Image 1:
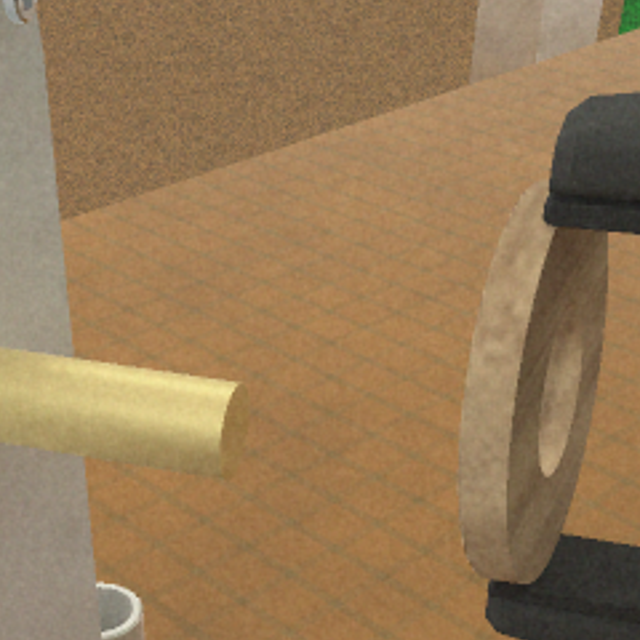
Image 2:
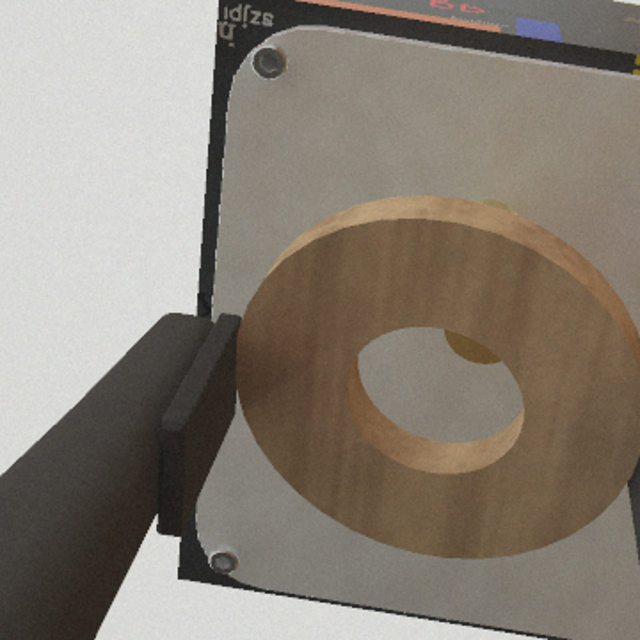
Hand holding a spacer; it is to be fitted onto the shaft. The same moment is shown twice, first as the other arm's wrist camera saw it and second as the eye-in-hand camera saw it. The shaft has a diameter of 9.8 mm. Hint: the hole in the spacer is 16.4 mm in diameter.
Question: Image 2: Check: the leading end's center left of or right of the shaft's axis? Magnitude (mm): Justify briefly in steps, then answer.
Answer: Leading end at (442, 373), shaft at (485, 327)
Gap along the axis ≈ 26.4 mm
Pushed straight on, it lands at (455, 258)
Its miss has a component of 34.7 px left
Scale that way ≈ 8.51 px/mm
Offset = 34.7 / 8.51 = 4.1 mm
Final answer: 4.1 mm left
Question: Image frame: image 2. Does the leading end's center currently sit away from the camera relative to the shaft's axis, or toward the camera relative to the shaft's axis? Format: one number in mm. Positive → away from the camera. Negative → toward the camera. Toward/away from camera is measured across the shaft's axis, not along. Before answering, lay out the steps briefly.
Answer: Image 2: leading end at (442, 373), shaft at (485, 327)
Image 1: leading end at (515, 387), shaft at (235, 432)
Let g be the gap along the axis, d the offset away from image 2's camera, and s the offset to the right in image 2
s ≈ -4.1 mm
In image 2 it looks 4.5 mm out along the axis: 0.47 g + 0.88 d + 0.03 s = 4.5
In image 1 it looks 26.6 mm out along the axis: 0.96 g - 0.21 d + 0.16 s = 26.6
Solving: g = 26.5 mm, d = -8.9 mm
Final answer: -8.9
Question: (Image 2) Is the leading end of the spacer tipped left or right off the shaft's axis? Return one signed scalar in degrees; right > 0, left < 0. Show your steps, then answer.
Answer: Leading end at (442, 373)
10 mm back along its center line: (420, 442)
If it were straight, that would be at (436, 433)
The difference has a component of 14.9 px left
At about 11.68 px/mm, that's 14.9 / 11.68 = 1.3 mm
Its tail end leans asin(1.3 / 10) = 7° that way, so its leading end points right
Final answer: 7
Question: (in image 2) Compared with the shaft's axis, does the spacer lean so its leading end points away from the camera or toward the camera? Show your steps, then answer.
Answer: Leading end at (442, 373)
10 mm back along its center line: (420, 442)
If it were straight, that would be at (436, 433)
The difference has a component of 11.4 px away from the camera
At about 9.92 px/mm, that's 11.4 / 9.92 = 1.1 mm
Its tail end leans asin(1.1 / 10) = 6° that way, so its leading end points toward the camera
Final answer: toward
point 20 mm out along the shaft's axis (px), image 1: (429, 463)
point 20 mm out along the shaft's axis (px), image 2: (481, 419)
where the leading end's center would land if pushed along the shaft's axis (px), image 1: (259, 351)
